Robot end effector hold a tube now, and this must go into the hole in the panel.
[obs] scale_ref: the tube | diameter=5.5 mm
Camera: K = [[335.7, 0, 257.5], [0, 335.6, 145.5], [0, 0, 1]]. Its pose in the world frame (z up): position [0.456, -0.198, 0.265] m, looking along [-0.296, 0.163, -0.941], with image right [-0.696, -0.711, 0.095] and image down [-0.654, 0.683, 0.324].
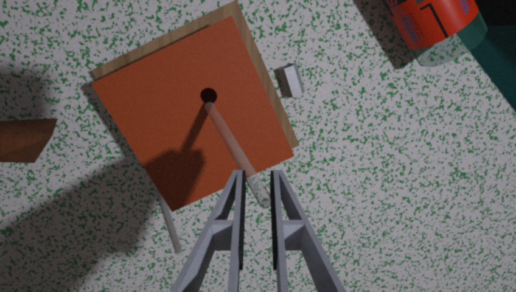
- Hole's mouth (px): [208, 96]
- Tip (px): [209, 106]
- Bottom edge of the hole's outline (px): [209, 104]
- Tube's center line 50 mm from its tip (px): [233, 146]
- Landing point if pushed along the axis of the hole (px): [209, 105]
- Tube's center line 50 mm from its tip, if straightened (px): [204, 129]
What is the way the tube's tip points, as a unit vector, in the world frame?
[0.32, 0.05, -0.95]
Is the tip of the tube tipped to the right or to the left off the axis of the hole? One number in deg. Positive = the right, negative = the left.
-15
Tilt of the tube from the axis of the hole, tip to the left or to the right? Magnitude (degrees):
Left, 15°
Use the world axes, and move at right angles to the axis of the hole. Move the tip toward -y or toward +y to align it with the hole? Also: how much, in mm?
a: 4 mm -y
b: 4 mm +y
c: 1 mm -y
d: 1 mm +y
a
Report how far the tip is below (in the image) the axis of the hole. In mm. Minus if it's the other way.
5
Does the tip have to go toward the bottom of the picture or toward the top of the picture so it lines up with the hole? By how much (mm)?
Up, 5 mm
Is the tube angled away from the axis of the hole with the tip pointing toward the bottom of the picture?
No
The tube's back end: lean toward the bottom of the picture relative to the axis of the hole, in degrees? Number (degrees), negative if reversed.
11
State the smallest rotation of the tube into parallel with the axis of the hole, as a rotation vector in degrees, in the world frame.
[-3, 19, 0]
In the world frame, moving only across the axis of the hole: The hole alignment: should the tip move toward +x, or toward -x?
+x
